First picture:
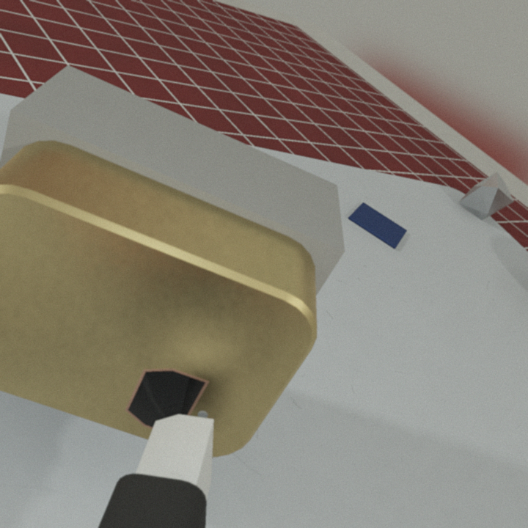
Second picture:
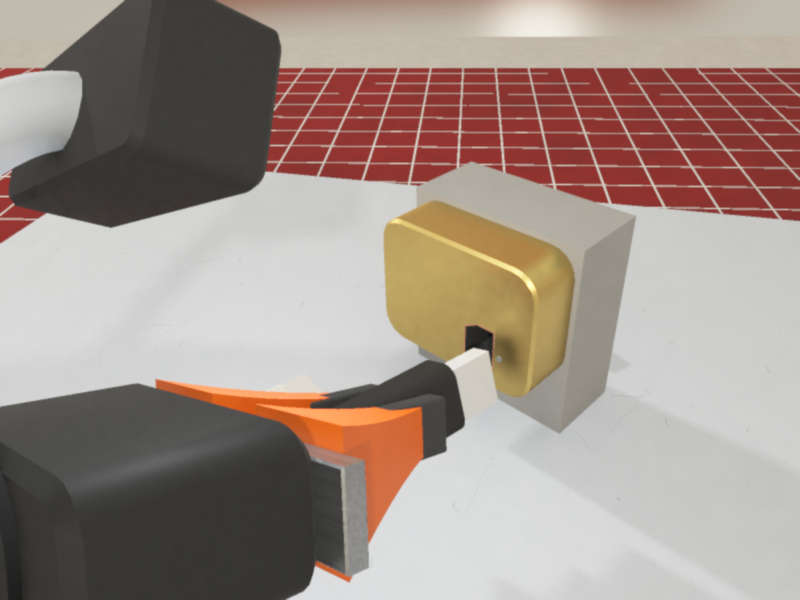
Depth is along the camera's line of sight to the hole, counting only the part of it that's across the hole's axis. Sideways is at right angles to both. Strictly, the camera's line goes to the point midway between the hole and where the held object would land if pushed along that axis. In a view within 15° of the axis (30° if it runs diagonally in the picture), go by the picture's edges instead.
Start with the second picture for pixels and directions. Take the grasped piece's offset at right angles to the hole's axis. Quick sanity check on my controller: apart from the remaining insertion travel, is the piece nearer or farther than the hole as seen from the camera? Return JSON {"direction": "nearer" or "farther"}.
{"direction": "nearer"}

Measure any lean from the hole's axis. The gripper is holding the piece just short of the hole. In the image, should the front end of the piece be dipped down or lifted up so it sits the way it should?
up

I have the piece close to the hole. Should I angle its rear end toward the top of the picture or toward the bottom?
Bottom

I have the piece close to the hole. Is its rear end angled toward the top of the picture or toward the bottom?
Top

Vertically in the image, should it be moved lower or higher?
Higher

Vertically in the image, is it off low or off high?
Low

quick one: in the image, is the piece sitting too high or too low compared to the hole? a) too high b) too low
b

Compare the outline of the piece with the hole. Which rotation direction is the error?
Counterclockwise

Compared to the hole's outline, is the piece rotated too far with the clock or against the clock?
against

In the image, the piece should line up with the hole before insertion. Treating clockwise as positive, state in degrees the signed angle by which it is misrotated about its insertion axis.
-20°
